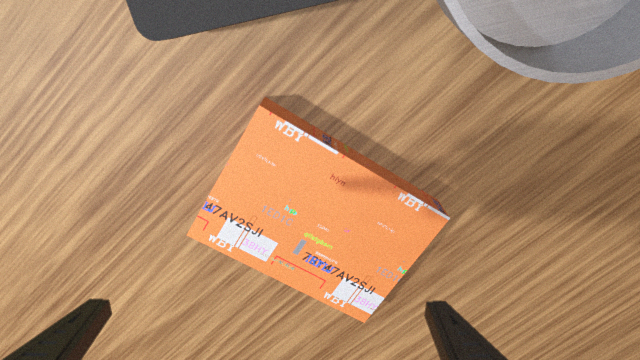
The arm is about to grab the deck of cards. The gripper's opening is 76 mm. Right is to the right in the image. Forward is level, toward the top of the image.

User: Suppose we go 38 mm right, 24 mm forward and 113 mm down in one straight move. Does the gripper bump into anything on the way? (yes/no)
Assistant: yes
